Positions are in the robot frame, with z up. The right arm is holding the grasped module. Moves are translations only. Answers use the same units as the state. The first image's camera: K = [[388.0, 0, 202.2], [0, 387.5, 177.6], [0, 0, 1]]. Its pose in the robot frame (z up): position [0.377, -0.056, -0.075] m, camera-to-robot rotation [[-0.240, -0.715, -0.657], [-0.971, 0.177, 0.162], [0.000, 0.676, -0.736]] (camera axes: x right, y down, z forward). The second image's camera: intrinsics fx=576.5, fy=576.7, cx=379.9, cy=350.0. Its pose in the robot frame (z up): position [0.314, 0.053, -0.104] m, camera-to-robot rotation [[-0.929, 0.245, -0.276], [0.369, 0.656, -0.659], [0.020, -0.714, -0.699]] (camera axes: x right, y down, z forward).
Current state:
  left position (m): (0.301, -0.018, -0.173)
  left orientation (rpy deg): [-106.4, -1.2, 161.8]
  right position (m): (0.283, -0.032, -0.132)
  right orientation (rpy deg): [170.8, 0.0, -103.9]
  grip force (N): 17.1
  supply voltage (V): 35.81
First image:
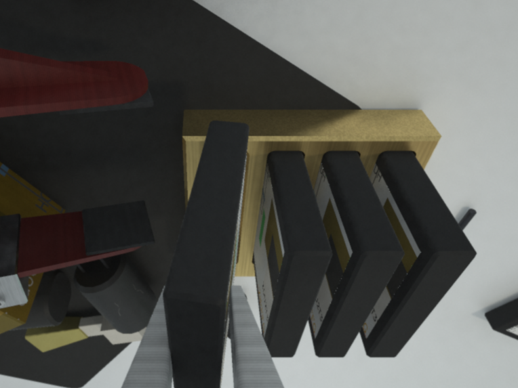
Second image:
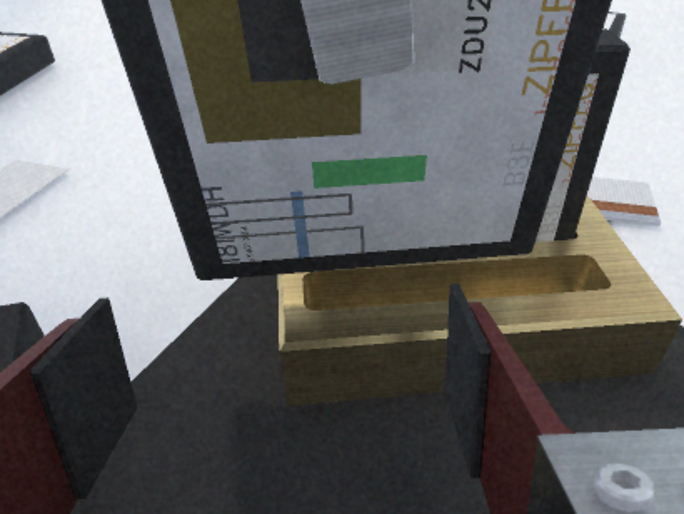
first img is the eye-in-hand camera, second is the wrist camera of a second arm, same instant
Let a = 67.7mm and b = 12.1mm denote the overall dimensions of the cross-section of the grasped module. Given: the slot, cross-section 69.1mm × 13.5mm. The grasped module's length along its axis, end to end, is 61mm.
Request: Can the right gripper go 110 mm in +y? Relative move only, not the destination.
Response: (0.000, 0.110, 0.000)
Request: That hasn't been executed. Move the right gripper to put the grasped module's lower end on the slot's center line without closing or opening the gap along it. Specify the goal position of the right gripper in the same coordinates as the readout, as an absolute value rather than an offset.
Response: (0.262, -0.029, -0.132)
